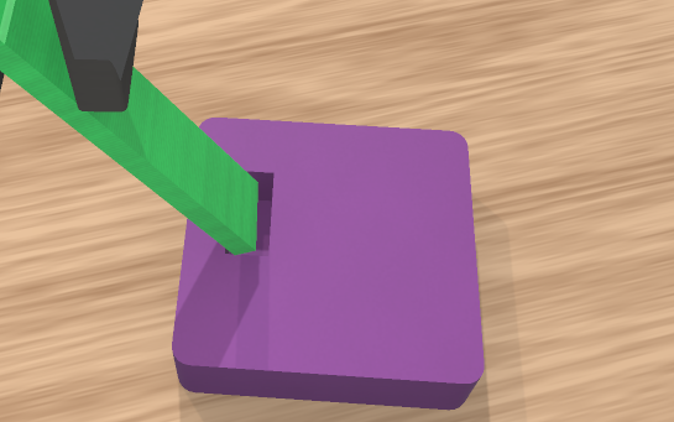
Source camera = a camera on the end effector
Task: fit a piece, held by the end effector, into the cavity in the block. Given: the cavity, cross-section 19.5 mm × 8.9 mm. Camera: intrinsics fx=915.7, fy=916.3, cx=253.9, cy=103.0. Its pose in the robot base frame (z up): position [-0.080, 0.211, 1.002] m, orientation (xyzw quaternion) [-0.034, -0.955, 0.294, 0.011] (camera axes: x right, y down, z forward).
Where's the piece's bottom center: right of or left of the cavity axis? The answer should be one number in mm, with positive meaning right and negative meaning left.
-0.3
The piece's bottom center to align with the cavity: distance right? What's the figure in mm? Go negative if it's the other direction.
0.3
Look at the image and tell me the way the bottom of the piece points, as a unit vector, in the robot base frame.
[-0.49, 0.07, -0.87]
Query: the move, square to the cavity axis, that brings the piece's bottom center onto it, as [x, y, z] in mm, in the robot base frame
[-0.5, -3.2, 0.0]
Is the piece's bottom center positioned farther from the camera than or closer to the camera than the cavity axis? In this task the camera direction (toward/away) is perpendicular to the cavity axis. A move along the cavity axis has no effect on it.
Closer
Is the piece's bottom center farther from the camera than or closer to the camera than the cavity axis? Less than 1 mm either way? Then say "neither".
Closer
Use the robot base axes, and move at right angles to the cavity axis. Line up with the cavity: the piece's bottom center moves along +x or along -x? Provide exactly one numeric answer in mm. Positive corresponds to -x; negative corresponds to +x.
0.5
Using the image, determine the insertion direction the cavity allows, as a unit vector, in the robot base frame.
[0.00, 0.00, -1.00]
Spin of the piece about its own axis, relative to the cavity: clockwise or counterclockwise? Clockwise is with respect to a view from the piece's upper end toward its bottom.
Counterclockwise
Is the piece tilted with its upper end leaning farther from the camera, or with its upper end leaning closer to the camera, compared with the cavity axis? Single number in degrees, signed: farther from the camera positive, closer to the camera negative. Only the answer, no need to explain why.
2
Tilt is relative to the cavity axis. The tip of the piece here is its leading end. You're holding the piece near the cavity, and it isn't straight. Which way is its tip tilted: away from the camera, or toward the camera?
toward
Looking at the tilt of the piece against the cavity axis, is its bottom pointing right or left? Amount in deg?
Right, 30°
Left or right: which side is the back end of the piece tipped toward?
Left
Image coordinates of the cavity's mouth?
(250, 212)
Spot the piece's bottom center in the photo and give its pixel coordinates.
(248, 220)
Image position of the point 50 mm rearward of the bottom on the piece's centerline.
(98, 91)
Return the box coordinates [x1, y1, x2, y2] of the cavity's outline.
[224, 170, 273, 256]
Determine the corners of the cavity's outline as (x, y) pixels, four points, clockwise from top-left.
(232, 170), (273, 172), (268, 256), (224, 253)
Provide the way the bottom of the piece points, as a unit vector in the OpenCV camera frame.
[0.49, 0.52, 0.70]
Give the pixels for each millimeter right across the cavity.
4.8
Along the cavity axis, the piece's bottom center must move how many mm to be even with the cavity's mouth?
2.8 mm
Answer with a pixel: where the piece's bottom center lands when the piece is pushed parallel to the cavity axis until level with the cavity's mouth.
(248, 226)
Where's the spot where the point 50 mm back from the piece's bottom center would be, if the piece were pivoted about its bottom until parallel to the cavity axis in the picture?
(247, 75)
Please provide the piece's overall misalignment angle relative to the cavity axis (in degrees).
30°
